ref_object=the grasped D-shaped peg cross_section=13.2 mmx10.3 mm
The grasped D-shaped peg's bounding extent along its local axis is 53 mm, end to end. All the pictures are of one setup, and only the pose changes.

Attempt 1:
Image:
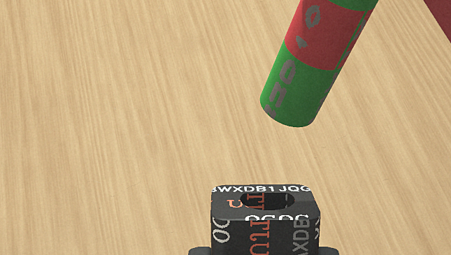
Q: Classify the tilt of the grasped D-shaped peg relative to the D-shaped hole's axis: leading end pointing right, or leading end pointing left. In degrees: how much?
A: left, 18.4 deg
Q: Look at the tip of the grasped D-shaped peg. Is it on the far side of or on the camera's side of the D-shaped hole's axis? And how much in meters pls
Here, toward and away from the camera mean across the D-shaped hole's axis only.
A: camera's side, 0.0065 m
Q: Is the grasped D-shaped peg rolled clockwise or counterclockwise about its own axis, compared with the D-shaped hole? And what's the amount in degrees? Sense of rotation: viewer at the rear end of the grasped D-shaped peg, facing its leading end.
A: 0.0 deg
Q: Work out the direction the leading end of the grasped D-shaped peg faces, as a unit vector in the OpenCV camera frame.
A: [-0.28, 0.65, 0.71]

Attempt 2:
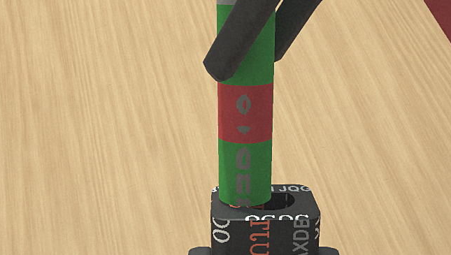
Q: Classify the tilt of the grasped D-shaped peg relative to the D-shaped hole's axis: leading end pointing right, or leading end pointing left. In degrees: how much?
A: 0.0 deg
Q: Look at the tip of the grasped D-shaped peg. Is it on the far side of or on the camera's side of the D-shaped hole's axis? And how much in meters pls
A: 0.0000 m
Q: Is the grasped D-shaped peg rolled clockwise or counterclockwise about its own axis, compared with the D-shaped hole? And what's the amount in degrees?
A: counterclockwise, 39.1 deg
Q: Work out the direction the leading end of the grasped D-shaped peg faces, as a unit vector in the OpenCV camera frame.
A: [0.00, 0.94, 0.33]
